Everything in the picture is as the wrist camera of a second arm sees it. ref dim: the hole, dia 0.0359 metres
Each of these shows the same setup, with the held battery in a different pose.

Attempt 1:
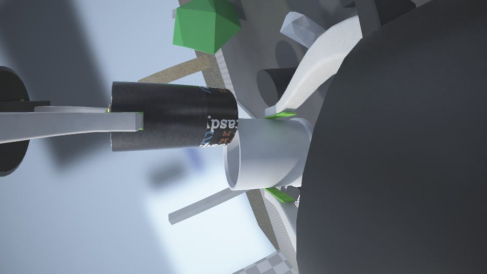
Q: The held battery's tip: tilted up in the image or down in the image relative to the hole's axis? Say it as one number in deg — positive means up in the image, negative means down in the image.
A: 2
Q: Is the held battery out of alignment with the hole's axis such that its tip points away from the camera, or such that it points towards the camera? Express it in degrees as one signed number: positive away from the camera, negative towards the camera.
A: 18
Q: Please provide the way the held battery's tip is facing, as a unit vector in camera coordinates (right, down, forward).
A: [0.82, -0.03, 0.57]

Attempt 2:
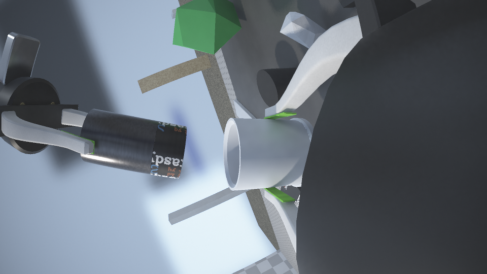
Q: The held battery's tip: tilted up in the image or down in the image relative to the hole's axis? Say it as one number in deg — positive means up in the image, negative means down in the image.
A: -10
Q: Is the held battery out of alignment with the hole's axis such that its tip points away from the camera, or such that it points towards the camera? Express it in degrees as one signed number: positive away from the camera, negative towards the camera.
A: 5
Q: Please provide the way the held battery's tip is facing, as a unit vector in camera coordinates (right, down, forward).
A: [0.92, 0.17, 0.36]

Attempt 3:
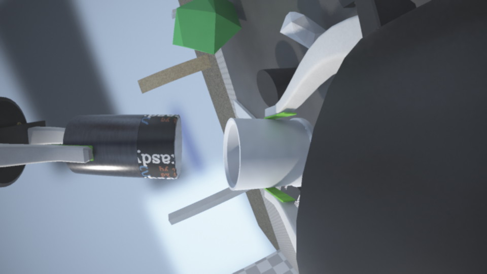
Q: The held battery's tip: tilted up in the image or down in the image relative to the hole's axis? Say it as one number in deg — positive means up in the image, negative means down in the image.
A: -1
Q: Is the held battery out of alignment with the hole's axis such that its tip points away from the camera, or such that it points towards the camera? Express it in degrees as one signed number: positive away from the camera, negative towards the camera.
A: -7
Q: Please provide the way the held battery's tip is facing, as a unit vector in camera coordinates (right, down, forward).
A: [0.98, 0.01, 0.18]

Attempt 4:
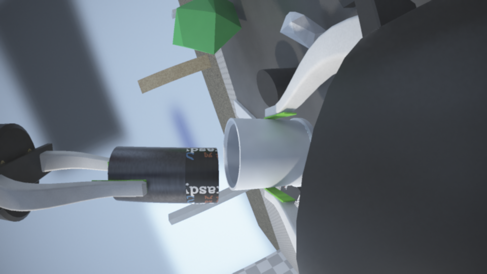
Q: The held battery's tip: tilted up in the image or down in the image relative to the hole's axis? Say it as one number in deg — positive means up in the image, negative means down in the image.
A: -2
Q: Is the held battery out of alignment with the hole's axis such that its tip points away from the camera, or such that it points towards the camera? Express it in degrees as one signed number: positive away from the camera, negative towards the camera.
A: -5
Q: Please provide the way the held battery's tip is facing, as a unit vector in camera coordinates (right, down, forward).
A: [0.98, 0.01, 0.20]

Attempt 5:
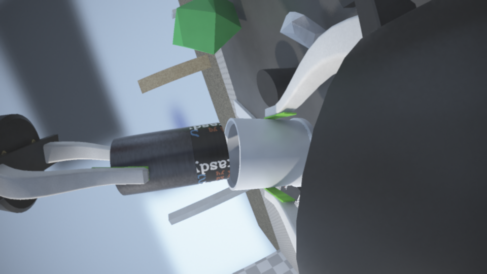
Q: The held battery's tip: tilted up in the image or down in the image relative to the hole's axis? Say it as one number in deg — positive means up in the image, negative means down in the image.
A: 8
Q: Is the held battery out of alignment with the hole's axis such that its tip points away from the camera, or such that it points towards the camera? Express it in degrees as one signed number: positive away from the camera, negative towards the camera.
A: -2
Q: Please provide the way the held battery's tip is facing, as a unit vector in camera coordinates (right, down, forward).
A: [0.95, -0.15, 0.27]

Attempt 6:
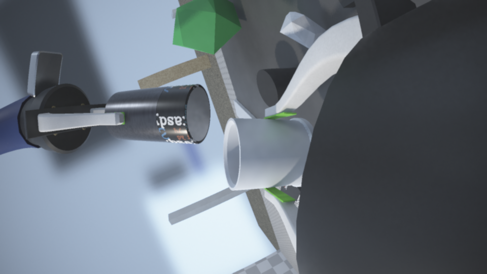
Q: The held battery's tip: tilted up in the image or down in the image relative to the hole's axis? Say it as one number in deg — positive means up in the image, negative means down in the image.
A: -2
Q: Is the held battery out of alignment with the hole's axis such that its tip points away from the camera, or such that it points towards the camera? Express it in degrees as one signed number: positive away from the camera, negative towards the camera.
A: -30
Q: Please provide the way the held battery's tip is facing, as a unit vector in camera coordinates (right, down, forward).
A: [0.97, 0.03, -0.23]

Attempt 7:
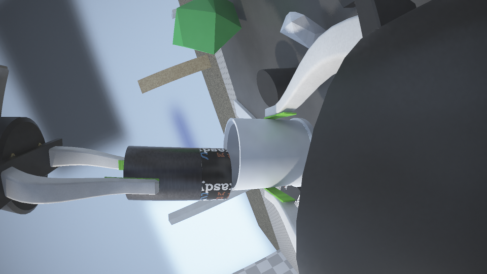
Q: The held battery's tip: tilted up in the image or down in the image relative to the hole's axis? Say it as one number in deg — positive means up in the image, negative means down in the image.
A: -2
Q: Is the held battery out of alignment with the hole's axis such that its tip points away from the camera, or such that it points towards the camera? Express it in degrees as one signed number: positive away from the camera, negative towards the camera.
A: 3
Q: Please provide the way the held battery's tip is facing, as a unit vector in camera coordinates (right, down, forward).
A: [0.94, 0.03, 0.34]

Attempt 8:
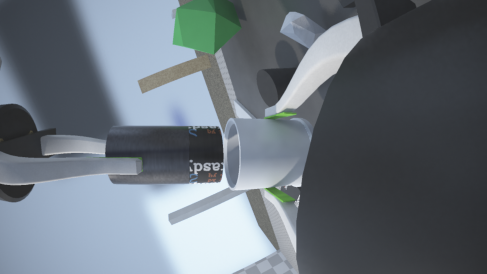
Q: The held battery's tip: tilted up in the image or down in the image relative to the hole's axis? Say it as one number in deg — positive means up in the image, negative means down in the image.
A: 0
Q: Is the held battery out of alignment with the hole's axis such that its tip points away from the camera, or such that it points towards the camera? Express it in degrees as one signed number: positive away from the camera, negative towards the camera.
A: 0
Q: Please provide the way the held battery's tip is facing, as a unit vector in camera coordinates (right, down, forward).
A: [0.96, 0.00, 0.29]
